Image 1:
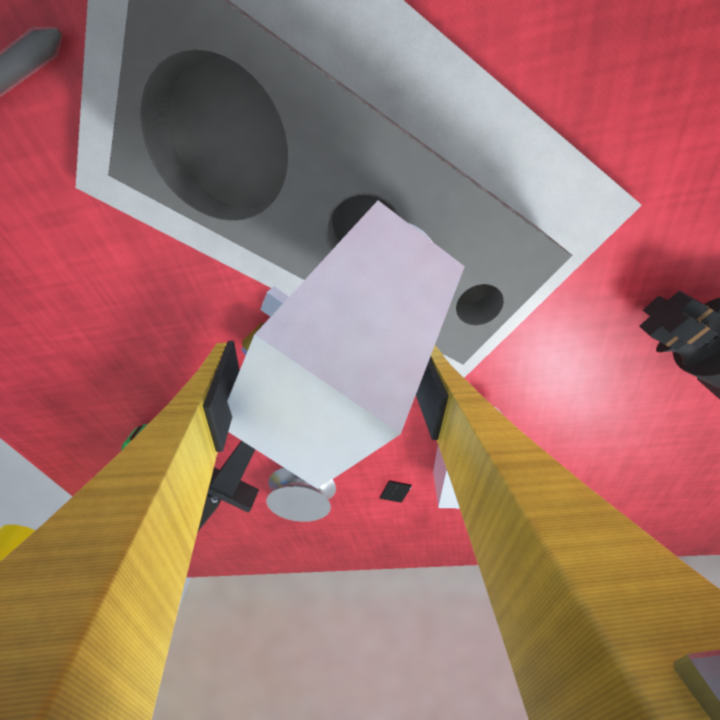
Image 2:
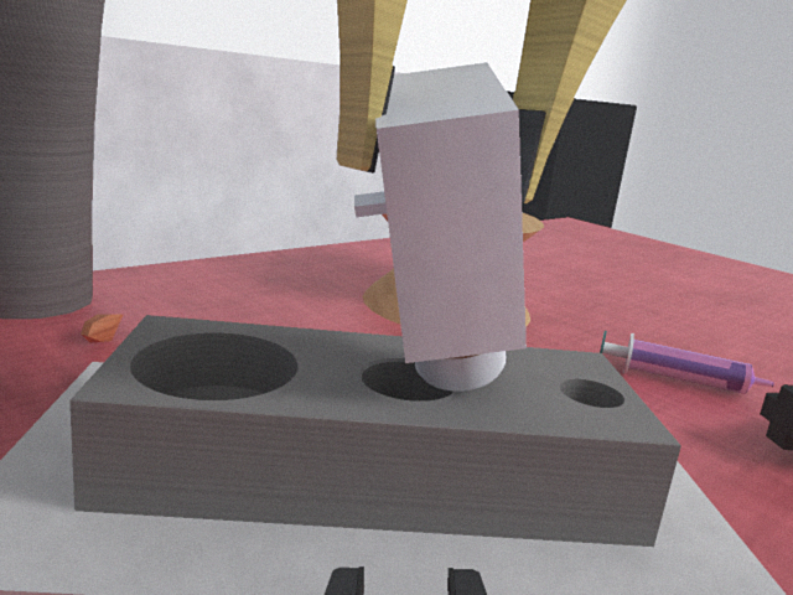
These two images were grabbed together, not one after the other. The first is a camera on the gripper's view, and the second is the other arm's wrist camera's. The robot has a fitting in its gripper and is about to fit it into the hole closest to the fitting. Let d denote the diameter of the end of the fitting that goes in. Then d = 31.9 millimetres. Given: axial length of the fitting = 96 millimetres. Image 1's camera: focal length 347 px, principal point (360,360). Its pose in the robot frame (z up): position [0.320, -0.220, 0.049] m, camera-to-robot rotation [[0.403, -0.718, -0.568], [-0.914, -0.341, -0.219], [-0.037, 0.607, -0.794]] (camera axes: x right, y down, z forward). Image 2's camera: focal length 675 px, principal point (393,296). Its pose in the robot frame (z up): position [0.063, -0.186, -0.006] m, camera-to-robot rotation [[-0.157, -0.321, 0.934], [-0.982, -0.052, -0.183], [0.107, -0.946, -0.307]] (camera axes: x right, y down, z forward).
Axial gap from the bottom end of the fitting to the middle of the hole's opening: 6.7 mm
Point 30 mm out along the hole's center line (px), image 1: (361,261)
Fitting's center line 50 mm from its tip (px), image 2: (449,237)
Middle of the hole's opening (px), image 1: (364,235)
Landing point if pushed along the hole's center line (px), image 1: (400,251)
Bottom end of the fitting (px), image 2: (460,362)
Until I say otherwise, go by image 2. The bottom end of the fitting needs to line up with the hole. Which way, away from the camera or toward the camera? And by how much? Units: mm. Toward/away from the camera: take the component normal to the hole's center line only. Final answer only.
Toward, 5.0 mm
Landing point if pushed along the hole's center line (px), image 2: (457,379)
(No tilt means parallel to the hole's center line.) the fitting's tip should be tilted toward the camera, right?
yes
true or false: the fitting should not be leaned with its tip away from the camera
true
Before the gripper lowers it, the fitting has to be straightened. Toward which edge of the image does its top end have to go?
Right
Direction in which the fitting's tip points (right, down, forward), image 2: [0.12, 0.83, 0.55]
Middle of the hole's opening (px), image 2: (408,378)
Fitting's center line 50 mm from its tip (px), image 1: (359,323)
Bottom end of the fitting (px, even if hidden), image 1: (401,257)
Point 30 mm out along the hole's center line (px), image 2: (418,297)
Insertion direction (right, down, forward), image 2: [-0.11, 0.95, 0.31]
